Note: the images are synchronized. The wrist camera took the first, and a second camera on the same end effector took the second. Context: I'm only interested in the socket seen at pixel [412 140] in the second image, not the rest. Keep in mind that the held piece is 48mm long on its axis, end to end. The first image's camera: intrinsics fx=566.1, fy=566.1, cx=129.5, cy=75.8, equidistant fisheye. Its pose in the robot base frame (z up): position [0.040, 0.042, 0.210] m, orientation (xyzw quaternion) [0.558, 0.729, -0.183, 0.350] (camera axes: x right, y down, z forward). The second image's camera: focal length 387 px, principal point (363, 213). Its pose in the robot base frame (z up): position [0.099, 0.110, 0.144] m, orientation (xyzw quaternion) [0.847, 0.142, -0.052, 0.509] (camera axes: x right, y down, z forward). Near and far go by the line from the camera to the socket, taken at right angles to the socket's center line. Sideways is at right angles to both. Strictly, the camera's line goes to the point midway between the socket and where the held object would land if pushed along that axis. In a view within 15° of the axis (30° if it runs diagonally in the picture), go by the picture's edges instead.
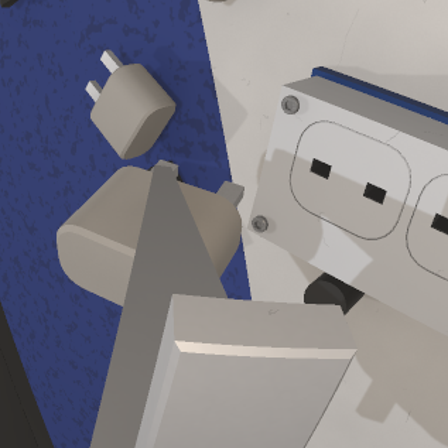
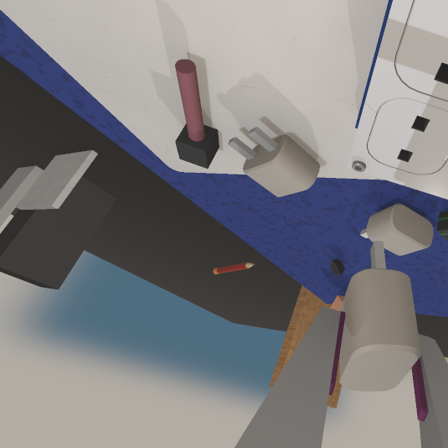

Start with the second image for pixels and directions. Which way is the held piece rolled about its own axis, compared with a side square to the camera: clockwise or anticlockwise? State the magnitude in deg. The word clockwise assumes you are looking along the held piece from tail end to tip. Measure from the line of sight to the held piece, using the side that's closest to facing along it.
Clockwise, 15°

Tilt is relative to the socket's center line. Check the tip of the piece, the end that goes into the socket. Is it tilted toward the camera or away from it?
Away from it

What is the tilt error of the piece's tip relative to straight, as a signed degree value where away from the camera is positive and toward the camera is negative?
+15°

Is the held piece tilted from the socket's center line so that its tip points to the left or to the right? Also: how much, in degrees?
Left, 15°

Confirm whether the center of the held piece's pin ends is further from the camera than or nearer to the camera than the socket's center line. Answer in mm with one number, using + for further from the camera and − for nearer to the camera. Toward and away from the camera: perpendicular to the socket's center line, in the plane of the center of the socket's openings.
+29.4

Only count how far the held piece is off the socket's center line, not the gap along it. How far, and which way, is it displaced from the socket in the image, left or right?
5.4 mm left

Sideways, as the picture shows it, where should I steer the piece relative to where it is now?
Further right
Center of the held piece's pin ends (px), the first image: (201, 177)
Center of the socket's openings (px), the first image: (347, 180)
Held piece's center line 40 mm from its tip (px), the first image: (136, 260)
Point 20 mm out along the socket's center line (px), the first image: (321, 198)
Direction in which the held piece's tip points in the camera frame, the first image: [0.51, -0.41, 0.76]
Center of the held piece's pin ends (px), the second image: (370, 260)
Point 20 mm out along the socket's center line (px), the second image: (403, 179)
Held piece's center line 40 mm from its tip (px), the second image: (376, 350)
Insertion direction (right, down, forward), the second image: [0.23, -0.85, 0.48]
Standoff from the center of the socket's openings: 45.1 mm
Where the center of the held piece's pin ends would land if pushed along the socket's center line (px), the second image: (391, 176)
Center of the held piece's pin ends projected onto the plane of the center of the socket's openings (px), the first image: (278, 145)
